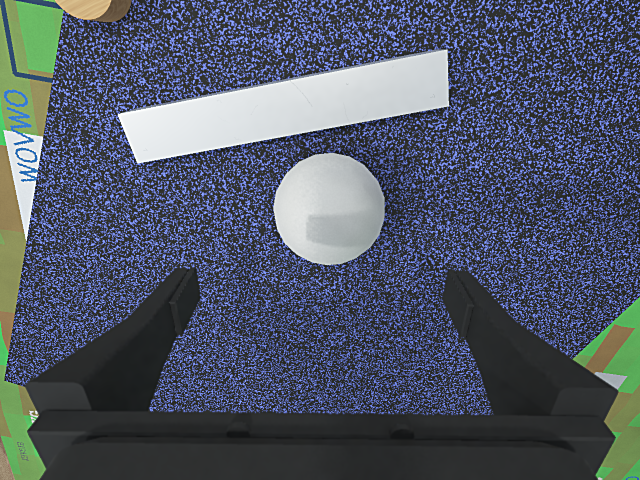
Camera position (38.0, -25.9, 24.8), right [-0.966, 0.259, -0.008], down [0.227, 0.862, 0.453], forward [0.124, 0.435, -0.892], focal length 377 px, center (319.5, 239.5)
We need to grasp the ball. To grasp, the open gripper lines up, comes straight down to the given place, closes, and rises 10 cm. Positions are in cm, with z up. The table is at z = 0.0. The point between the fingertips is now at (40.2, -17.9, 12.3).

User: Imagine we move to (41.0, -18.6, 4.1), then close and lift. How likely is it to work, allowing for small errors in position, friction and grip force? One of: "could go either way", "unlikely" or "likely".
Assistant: likely
